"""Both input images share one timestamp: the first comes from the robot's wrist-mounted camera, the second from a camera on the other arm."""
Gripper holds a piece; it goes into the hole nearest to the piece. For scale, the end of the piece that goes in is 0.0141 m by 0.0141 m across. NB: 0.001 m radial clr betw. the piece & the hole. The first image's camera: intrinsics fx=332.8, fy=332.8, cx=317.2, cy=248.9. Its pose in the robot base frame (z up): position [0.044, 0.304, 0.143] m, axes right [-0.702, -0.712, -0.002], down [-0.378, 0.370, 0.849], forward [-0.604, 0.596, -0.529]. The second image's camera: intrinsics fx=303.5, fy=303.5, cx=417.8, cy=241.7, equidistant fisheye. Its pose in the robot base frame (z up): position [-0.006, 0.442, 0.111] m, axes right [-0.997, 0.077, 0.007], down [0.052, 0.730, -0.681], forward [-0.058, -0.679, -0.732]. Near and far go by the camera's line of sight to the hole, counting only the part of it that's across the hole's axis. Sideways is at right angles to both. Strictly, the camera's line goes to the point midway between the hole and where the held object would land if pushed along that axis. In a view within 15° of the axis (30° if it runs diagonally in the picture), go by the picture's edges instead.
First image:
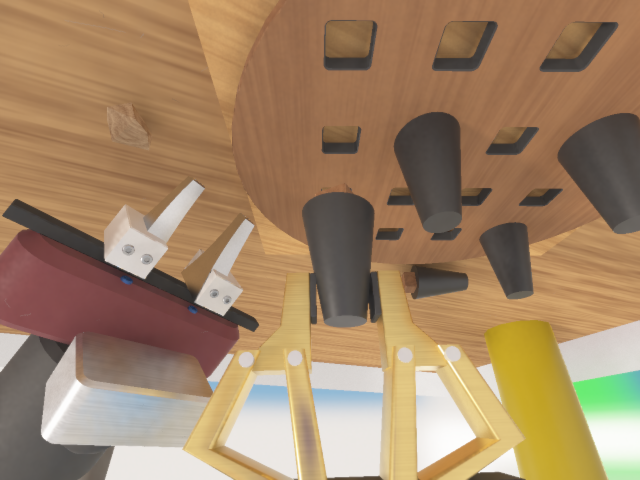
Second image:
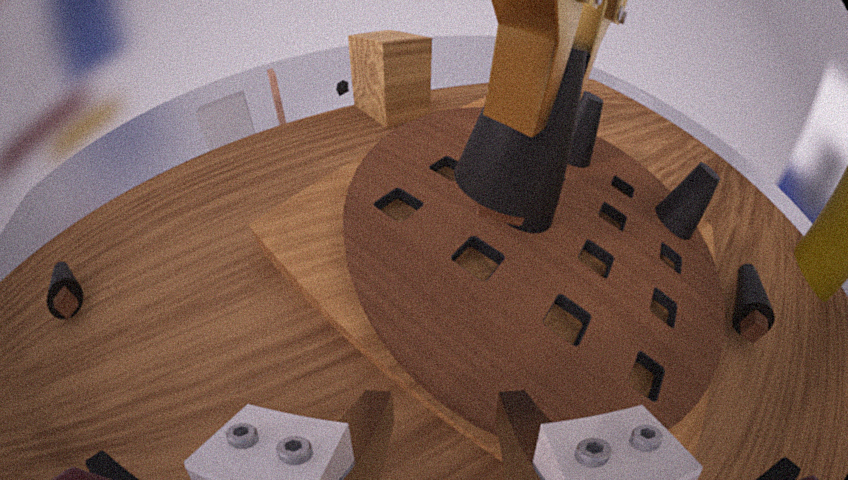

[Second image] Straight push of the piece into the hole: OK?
No. Twist the piece 28.1 degrees clockwise, as seen from its back end. Shift the piece 1 mm left and 3 mm farther from the camera. Then slide it straight in.

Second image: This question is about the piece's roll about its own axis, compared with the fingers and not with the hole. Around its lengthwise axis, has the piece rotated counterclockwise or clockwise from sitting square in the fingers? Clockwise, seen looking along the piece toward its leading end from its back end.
counterclockwise
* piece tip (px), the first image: (337, 196)
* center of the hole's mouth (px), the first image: (340, 140)
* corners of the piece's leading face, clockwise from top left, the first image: (315, 193), (345, 182), (358, 200), (329, 208)
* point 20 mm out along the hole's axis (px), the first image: (342, 175)
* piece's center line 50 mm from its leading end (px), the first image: (345, 313)
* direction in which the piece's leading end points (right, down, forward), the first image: [-0.03, -0.89, 0.46]
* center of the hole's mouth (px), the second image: (478, 257)
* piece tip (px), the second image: (499, 206)
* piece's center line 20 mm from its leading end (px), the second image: (518, 153)
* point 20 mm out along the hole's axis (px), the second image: (491, 222)
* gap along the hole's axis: 30 mm
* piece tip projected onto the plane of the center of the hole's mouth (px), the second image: (478, 262)
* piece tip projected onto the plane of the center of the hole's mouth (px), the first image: (335, 143)
